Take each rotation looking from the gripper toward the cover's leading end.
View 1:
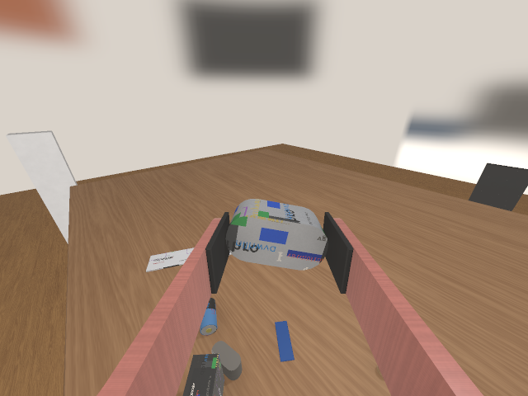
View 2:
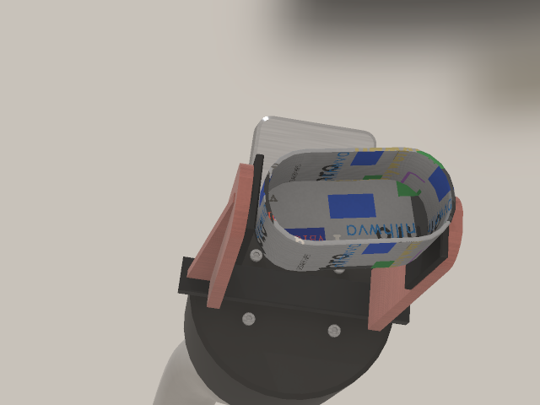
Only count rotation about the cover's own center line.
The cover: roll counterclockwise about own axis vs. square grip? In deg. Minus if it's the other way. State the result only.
-11
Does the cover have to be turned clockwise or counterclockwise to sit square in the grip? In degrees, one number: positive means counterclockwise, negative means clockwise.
11
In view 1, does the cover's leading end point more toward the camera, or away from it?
Away
